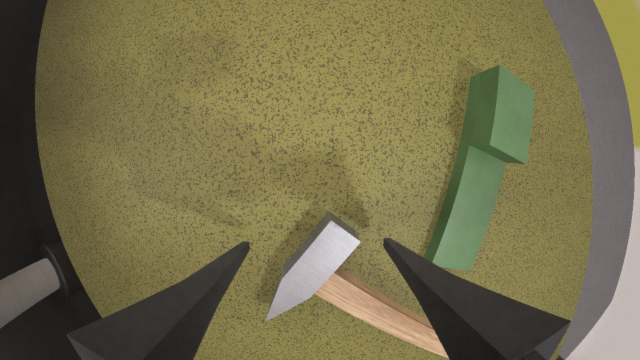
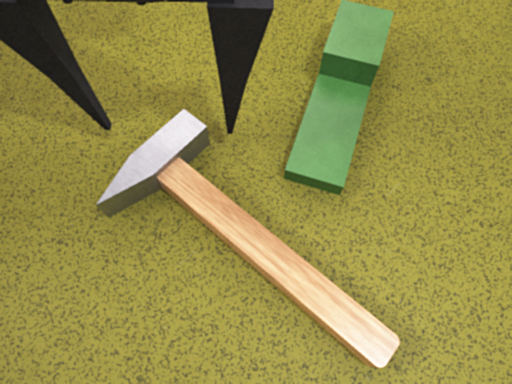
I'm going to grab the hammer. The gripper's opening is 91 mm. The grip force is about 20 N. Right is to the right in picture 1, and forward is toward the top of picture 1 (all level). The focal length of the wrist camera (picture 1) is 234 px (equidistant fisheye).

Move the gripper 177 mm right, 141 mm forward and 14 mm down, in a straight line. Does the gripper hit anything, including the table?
Yes.
